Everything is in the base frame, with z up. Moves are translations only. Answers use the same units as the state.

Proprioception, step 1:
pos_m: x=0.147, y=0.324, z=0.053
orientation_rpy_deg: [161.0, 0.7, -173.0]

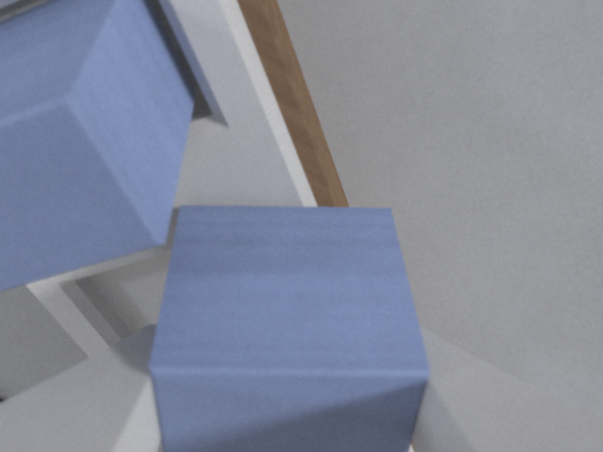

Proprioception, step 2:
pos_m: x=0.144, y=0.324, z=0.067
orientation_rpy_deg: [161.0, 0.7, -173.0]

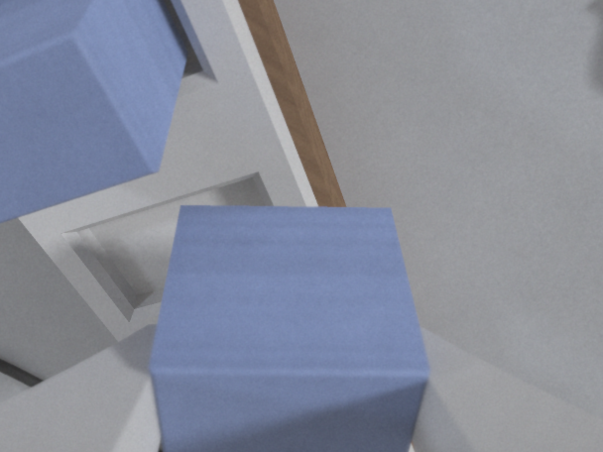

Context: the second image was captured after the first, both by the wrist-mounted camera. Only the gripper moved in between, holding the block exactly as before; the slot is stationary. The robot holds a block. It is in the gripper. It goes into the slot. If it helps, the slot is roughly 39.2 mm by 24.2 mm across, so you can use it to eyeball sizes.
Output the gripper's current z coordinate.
0.067
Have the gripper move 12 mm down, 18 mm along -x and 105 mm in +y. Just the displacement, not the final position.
x=-0.018, y=0.105, z=-0.012
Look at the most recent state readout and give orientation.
[161.0, 0.7, -173.0]
